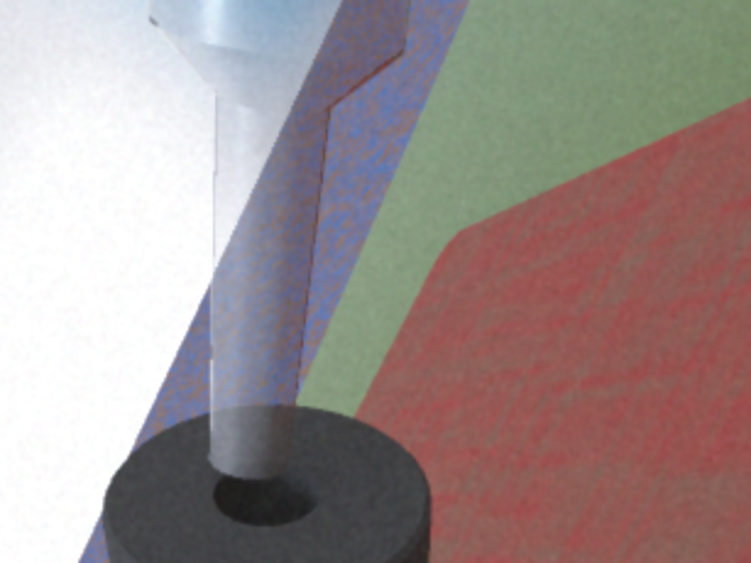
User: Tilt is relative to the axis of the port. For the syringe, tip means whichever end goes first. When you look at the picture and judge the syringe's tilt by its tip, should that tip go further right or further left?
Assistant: The tip should go further right.

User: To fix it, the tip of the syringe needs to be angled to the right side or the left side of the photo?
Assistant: It needs to be angled to the right side.

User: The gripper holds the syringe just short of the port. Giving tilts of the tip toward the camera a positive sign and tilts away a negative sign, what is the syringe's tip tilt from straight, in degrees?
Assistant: +9.9°

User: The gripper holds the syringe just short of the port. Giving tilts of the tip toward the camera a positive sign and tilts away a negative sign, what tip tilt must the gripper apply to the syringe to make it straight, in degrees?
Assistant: -9.9°

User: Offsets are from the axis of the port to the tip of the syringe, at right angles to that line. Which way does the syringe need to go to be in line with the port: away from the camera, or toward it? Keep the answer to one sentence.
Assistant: It needs to go toward the camera.

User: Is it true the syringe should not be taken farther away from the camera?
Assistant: Yes

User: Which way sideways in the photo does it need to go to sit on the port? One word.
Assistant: right

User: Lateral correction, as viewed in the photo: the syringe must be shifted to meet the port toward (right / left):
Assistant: Right
